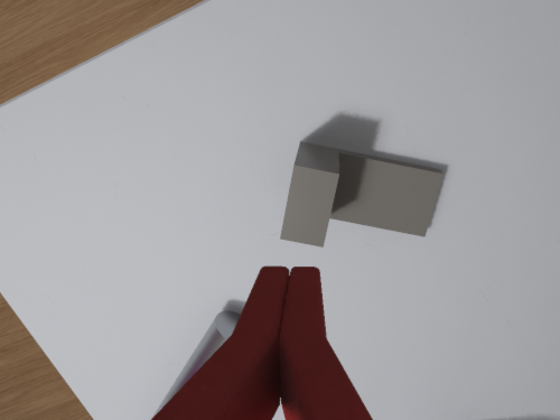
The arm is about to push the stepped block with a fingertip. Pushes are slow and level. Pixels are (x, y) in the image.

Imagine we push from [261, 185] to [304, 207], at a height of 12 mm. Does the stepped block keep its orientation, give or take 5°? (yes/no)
no
